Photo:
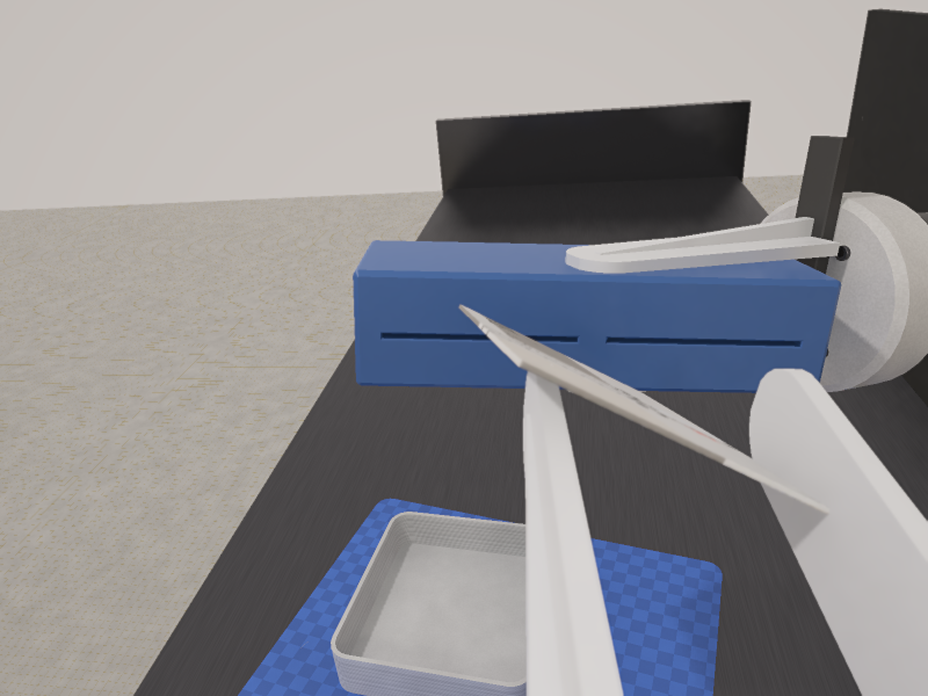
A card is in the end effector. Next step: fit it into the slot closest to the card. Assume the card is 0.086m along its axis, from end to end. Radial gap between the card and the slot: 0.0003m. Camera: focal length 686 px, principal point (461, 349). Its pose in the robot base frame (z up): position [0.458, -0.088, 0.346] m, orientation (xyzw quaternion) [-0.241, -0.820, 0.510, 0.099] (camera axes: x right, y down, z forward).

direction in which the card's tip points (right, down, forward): [-0.10, -0.15, 0.98]
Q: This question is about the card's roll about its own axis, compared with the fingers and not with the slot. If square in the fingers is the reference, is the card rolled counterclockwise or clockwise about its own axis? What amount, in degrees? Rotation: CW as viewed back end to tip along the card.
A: clockwise, 25°
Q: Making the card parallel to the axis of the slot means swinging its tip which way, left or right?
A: right
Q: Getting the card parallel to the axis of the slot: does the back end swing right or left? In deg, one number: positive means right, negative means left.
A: -8
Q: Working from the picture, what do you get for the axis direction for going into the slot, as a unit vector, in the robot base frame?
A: [-0.48, -0.87, -0.13]
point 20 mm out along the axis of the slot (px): (482, 364)
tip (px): (552, 351)
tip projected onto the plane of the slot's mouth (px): (545, 334)
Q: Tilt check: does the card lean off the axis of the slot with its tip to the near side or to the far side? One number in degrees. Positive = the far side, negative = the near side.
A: +10
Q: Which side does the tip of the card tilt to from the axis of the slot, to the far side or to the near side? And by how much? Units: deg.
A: far side, 10°
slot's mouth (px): (480, 338)
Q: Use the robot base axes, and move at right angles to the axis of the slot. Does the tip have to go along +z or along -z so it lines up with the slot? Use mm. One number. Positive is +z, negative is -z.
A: +0.5
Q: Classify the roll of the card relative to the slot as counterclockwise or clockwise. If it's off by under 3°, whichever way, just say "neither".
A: clockwise
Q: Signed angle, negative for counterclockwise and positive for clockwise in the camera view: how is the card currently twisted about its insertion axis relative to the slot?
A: 26°
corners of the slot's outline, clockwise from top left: (384, 333), (575, 337), (575, 342), (384, 338)
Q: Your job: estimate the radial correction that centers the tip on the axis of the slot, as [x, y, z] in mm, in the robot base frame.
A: [16.0, -8.9, 0.5]
